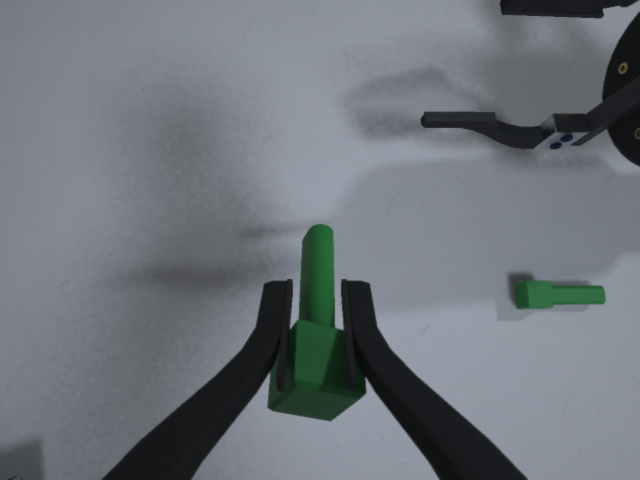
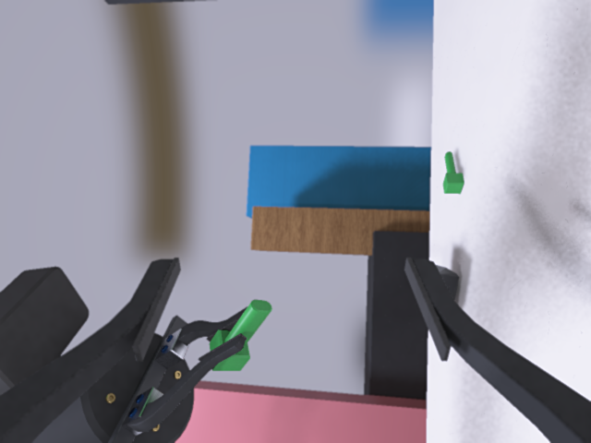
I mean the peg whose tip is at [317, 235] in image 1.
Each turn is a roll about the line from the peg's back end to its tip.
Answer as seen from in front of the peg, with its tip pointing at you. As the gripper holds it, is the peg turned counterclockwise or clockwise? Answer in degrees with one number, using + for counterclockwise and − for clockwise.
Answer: 24.5

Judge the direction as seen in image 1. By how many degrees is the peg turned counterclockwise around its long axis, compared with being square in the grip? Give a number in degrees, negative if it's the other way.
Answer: -24.5

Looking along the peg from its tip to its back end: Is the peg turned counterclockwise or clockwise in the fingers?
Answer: Counterclockwise
